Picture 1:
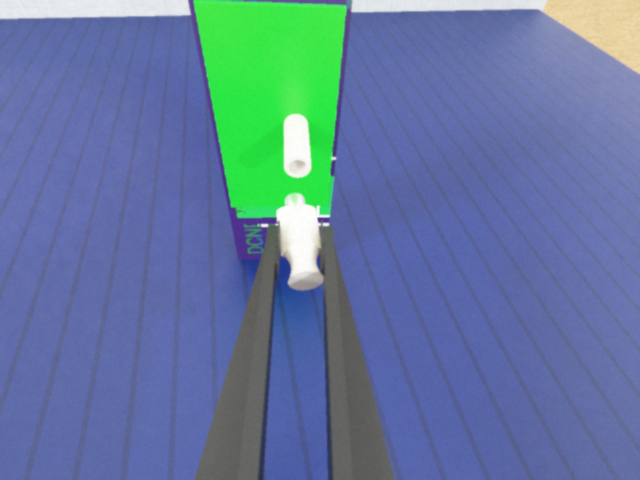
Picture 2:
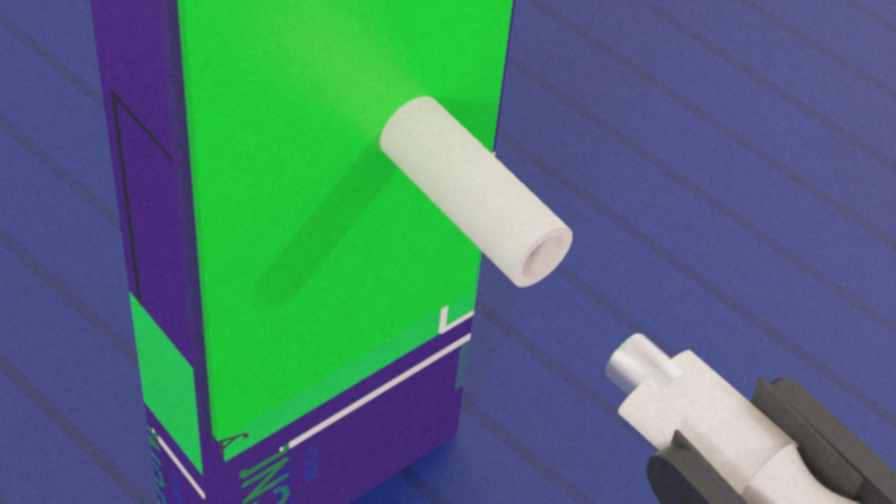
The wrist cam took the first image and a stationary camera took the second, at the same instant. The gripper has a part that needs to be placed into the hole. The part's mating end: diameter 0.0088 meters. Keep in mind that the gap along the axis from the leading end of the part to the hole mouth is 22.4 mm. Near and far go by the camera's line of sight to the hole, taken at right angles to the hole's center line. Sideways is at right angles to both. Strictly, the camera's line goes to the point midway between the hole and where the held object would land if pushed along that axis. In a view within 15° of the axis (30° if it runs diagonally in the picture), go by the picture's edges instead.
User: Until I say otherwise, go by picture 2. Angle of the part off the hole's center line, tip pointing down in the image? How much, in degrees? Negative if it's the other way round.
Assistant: 3
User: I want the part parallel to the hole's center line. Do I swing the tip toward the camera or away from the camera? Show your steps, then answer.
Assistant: If it were straight, the part would be seen about 69° from end-on
It's seen about 73° from end-on
Its rear end leans 73 - 69 = 4° away from the camera, so its tip points toward the camera
Final answer: away
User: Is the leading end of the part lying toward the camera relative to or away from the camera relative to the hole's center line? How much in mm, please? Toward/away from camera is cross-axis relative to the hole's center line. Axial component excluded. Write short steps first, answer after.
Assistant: Picture 2: tip at (623, 353), hole at (542, 257)
Picture 1: tip at (294, 199), hole at (297, 167)
Let g be the gap along the axis, d the offset away from picture 2's camera, and s the offset downward in picture 2
s ≈ 2.0 mm
In picture 2 it looks 20.0 mm out along the axis: 0.91 g + 0.42 d = 20.0
In picture 1 it looks -2.1 mm across the axis (right is positive): 0.49 d - 0.87 s = -2.1
Solving: g = 22.3 mm, d = -0.7 mm
Final answer: 0.7 mm toward
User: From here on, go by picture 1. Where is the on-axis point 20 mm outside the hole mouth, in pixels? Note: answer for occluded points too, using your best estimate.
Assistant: (299, 195)
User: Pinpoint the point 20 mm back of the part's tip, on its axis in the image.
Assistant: (299, 234)
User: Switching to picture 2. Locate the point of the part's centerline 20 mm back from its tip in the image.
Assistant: (717, 436)
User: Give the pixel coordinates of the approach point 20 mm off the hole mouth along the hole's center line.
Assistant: (623, 336)
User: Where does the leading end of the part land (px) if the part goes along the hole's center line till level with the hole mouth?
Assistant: (533, 264)
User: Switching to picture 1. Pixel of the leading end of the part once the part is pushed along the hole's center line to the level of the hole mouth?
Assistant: (293, 167)
